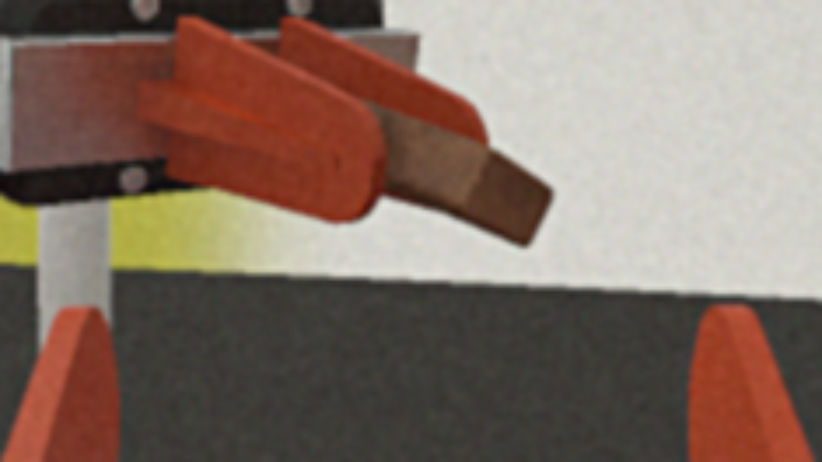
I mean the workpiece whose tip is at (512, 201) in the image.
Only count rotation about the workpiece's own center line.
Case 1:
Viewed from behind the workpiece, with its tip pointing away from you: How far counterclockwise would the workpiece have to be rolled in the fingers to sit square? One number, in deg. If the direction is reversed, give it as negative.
-27
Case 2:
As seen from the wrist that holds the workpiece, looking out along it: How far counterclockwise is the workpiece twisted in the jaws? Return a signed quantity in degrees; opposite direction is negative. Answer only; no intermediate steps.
27
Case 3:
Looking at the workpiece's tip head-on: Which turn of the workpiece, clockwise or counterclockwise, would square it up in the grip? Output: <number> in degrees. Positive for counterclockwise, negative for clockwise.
27
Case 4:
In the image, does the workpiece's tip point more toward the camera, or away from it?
toward
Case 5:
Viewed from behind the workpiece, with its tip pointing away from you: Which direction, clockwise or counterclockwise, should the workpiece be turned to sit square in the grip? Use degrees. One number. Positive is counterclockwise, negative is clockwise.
-27
